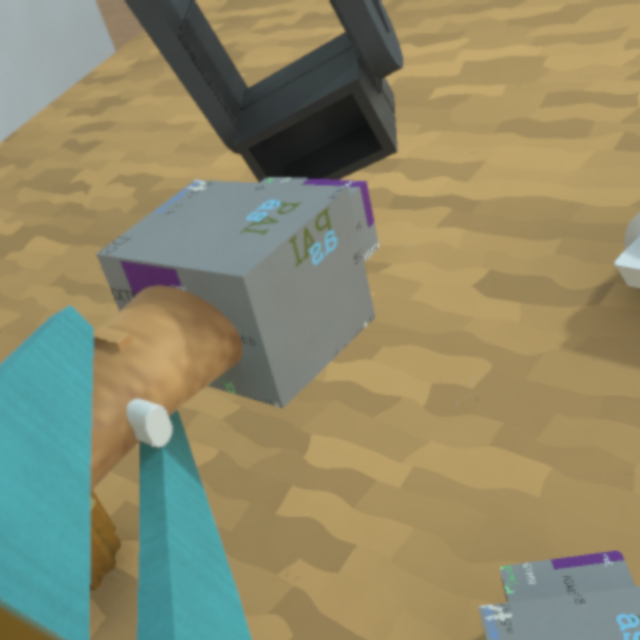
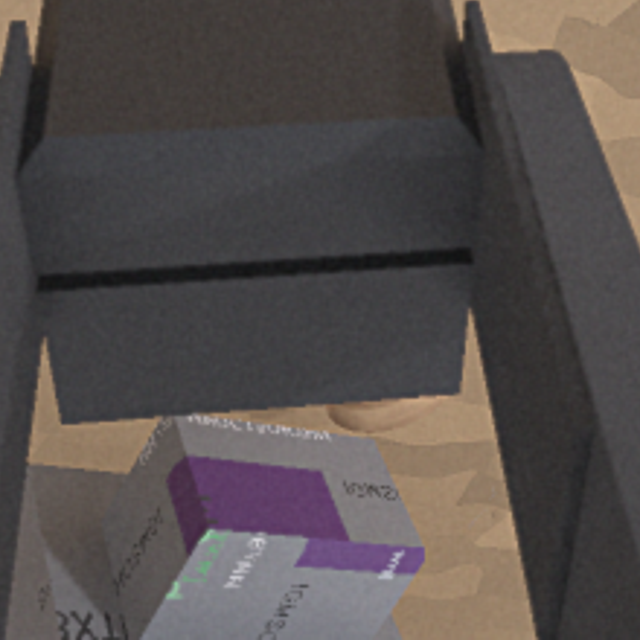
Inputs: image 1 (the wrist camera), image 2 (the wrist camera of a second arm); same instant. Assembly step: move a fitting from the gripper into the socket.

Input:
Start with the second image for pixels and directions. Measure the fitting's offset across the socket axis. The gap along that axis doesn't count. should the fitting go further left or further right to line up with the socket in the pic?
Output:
further left
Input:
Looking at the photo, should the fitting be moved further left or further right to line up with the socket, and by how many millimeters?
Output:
Further left, 2.9 mm
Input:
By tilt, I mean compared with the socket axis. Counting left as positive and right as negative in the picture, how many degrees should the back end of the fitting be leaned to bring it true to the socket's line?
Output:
-28°
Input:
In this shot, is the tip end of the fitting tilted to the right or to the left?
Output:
It's tilted to the right.
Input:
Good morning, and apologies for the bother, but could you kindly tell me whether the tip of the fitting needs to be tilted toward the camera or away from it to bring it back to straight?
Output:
Toward
